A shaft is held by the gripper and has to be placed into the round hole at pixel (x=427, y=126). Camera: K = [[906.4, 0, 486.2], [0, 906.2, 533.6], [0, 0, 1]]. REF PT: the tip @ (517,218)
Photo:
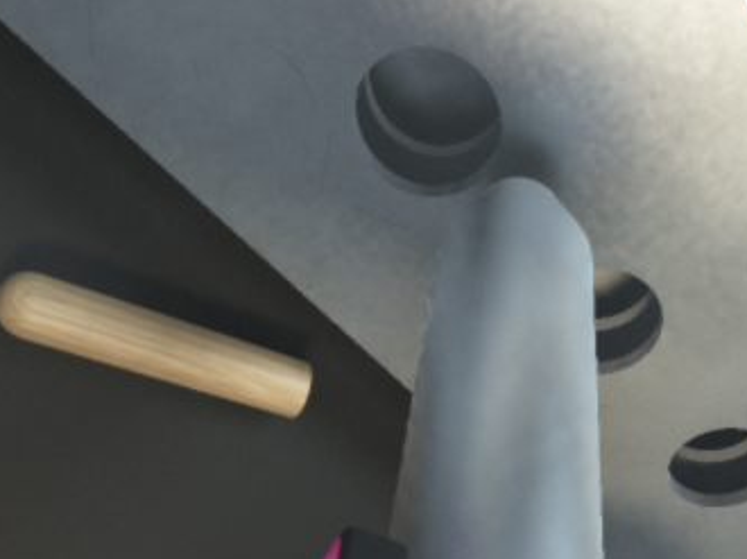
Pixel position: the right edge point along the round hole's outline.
(501,139)
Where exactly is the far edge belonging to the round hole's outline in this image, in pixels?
(420,196)
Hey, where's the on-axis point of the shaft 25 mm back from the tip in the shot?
(511,309)
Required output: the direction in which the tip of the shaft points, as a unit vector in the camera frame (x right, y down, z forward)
[0.06, -0.75, 0.66]
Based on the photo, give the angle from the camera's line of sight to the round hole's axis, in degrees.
25.3
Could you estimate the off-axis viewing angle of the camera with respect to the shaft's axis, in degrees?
29.4
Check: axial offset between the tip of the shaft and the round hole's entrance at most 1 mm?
No
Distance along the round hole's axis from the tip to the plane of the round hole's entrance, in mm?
8.5 mm
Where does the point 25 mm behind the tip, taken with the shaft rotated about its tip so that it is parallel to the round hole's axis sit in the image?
(511,309)
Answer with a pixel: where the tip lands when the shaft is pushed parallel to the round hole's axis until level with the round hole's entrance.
(519,192)
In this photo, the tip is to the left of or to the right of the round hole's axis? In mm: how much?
16.4 mm right
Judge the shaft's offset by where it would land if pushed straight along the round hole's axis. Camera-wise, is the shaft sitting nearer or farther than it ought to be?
farther
